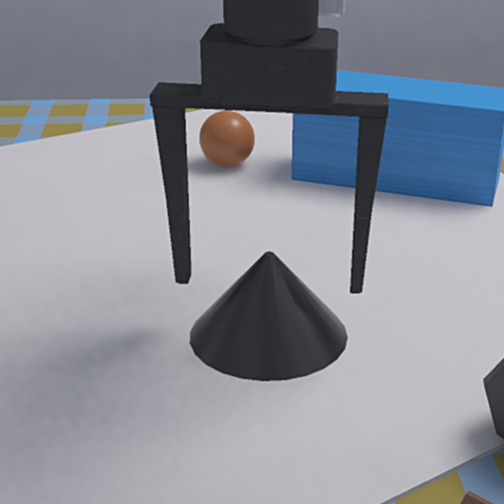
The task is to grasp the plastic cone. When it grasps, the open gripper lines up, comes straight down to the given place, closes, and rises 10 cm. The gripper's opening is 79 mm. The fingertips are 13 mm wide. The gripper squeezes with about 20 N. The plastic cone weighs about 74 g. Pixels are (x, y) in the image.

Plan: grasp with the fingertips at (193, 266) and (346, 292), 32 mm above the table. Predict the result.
It slips out of the fingers as they lift.
